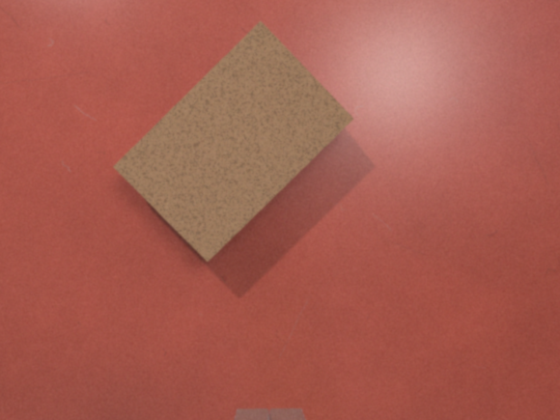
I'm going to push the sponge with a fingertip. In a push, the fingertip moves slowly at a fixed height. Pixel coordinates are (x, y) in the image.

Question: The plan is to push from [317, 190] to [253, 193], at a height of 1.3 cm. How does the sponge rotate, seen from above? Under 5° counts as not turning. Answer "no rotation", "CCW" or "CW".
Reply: CW
